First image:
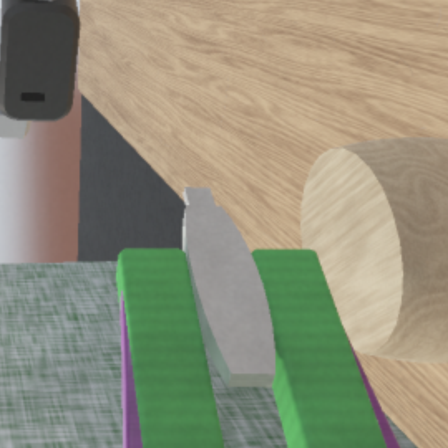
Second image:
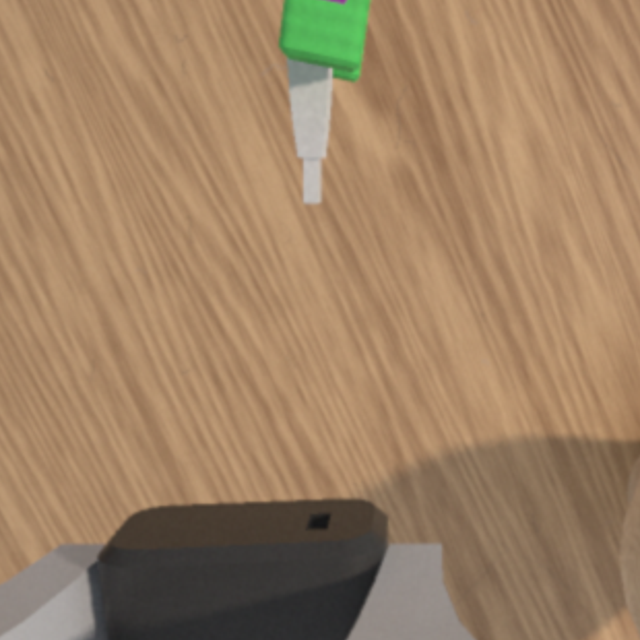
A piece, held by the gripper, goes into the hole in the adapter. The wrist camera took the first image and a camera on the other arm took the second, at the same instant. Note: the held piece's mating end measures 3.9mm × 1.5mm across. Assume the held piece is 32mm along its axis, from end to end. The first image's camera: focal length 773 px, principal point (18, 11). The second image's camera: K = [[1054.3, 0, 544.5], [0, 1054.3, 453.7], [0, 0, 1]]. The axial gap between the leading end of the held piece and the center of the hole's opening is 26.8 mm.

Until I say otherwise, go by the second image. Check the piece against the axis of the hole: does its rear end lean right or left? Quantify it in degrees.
3.0° right

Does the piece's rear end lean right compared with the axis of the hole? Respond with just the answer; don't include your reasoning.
yes

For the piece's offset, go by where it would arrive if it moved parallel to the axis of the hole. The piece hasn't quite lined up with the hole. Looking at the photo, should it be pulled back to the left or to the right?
It should be pulled back to the left.

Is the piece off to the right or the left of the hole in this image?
The right

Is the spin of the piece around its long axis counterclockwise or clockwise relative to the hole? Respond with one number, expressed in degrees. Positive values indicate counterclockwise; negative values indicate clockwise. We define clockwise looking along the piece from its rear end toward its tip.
+1.2

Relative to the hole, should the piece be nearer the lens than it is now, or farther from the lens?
Nearer

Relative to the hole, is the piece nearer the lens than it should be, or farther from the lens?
Farther
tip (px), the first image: (196, 190)
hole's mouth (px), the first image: (32, 97)
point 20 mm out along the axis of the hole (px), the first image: (36, 163)
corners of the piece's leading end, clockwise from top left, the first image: (184, 186), (209, 187), (208, 194), (182, 194)
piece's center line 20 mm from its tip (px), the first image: (227, 296)
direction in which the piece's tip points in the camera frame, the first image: [0.00, -0.48, 0.88]
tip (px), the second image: (312, 202)
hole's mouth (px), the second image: (318, 521)
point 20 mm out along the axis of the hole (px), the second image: (303, 297)
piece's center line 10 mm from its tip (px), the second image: (311, 101)
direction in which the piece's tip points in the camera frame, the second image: [-0.05, 0.96, 0.28]
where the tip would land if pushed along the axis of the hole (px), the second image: (328, 449)
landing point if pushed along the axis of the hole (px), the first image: (164, 96)
